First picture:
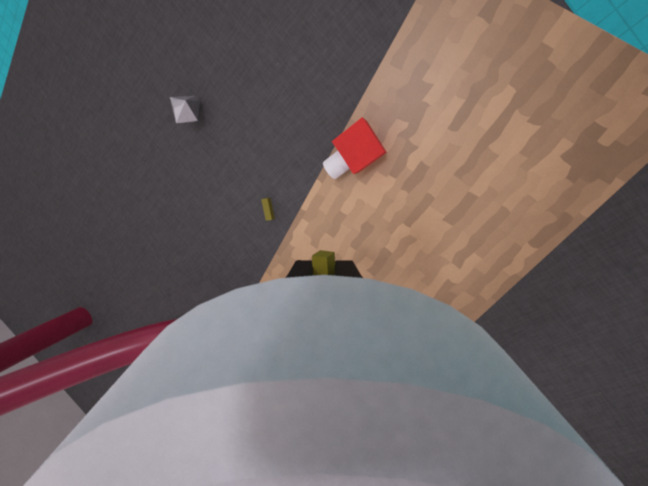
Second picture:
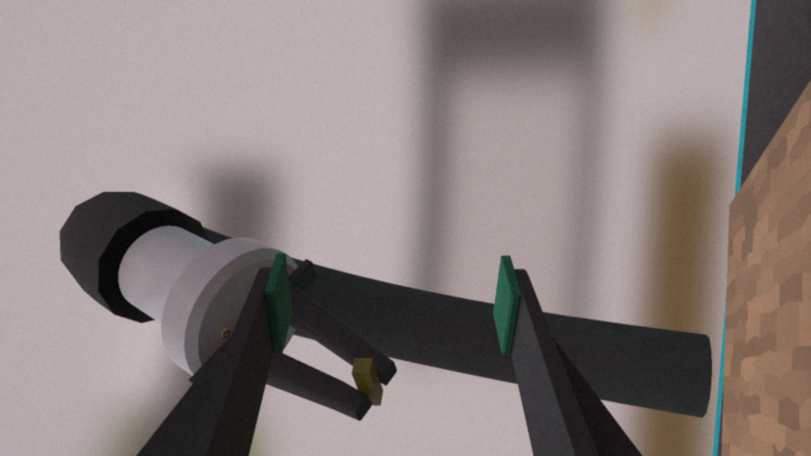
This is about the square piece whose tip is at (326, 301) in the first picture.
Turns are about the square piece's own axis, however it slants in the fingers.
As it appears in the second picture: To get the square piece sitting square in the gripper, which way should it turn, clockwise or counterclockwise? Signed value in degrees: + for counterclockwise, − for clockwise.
-29
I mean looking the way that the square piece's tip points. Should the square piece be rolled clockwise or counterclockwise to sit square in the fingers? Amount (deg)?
29° counterclockwise
